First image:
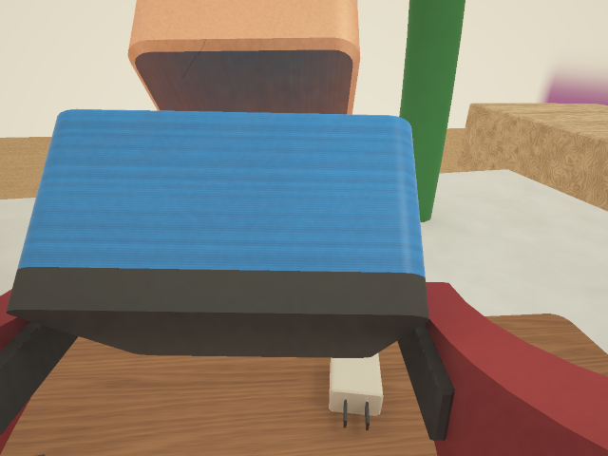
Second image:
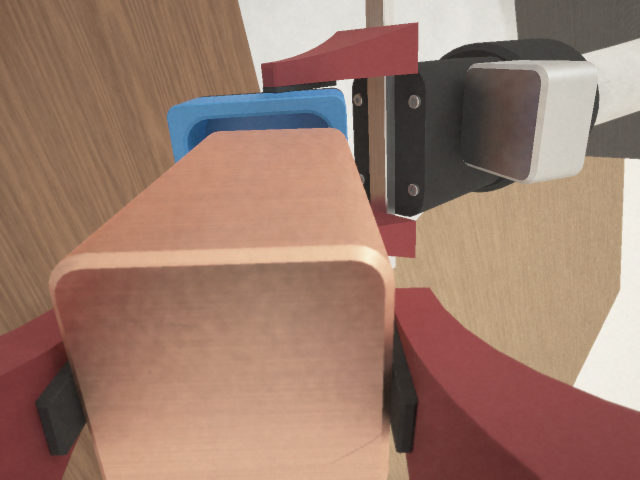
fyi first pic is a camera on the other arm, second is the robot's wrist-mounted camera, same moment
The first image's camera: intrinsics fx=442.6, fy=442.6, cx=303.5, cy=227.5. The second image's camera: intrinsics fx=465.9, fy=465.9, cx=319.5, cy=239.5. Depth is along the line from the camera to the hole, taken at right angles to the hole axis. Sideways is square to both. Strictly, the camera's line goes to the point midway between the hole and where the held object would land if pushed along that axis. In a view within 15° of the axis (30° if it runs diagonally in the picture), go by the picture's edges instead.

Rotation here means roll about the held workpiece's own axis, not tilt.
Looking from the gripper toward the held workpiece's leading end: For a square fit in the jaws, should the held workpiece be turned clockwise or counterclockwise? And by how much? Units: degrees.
Clockwise, 2°
